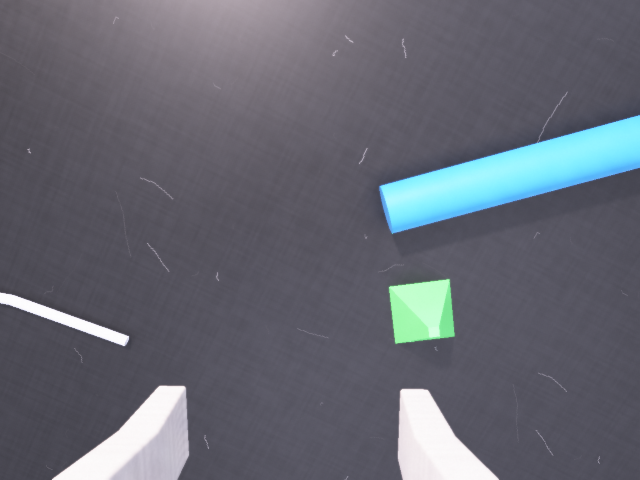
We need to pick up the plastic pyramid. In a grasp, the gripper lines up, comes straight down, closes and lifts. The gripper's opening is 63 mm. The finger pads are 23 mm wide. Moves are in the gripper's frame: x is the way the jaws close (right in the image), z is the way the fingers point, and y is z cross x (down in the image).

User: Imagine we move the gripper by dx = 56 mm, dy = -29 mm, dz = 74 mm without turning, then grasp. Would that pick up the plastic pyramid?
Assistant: No.
